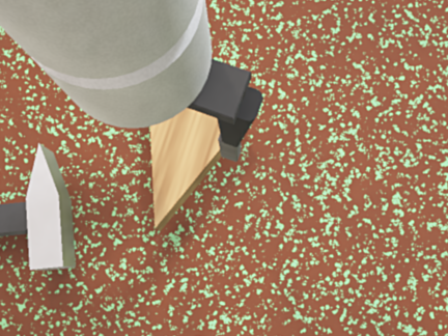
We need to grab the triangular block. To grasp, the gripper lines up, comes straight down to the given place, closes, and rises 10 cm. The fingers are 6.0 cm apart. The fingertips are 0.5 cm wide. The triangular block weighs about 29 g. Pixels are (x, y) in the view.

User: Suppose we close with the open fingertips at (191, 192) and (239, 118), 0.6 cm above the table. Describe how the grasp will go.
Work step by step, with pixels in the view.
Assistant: Way in: a finger hits the triangular block at (185, 187).
Answer: A finger hits the triangular block on the way in.
